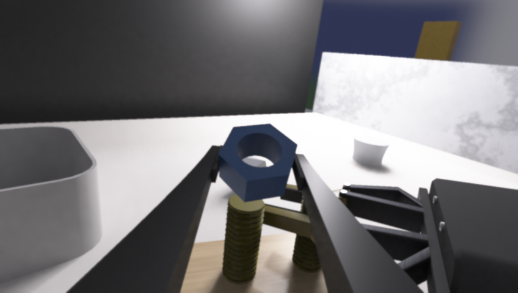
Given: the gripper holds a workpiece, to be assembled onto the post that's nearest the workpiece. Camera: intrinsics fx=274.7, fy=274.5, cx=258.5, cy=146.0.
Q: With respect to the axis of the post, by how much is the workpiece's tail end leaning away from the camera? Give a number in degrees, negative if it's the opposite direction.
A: -29
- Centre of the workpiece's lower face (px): [256, 171]
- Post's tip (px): [246, 201]
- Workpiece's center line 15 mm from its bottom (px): [258, 155]
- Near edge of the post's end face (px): [245, 210]
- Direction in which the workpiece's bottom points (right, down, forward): [-0.09, 0.67, 0.74]
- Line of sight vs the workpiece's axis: 37°
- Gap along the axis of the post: 22.0 mm
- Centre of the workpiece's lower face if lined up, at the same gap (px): [250, 169]
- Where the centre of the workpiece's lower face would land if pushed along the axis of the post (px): [252, 204]
